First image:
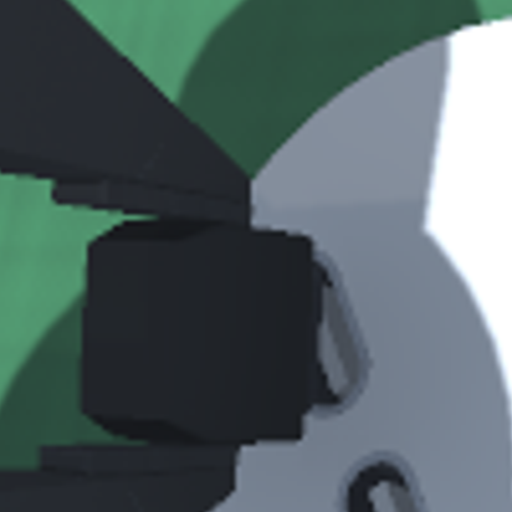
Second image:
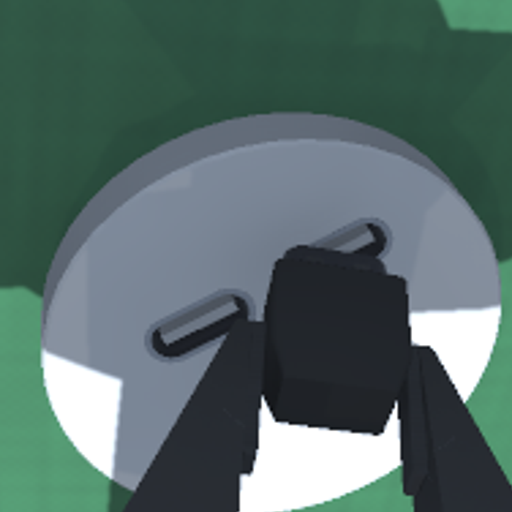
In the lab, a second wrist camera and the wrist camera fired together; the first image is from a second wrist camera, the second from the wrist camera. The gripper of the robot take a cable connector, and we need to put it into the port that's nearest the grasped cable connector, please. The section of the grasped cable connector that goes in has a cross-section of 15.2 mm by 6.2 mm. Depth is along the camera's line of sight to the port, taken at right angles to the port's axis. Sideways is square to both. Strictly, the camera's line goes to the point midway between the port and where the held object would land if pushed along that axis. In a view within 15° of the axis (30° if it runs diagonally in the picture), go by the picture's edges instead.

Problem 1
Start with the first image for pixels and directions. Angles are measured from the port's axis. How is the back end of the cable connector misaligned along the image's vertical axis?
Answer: Tilted down

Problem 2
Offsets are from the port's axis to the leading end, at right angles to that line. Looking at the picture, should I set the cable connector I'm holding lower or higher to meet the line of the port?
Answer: higher

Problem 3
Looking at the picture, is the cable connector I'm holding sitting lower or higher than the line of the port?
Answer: lower

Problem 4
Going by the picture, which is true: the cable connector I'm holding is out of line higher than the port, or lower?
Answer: lower

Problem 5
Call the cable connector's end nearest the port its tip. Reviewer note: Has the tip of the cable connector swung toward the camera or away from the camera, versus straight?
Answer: The tip has swung 13° away from the camera.

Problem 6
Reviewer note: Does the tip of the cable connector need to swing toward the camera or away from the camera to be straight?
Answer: The tip needs to swing 13° toward the camera.

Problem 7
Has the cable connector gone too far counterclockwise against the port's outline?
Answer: No

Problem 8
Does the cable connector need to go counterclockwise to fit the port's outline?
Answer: Yes
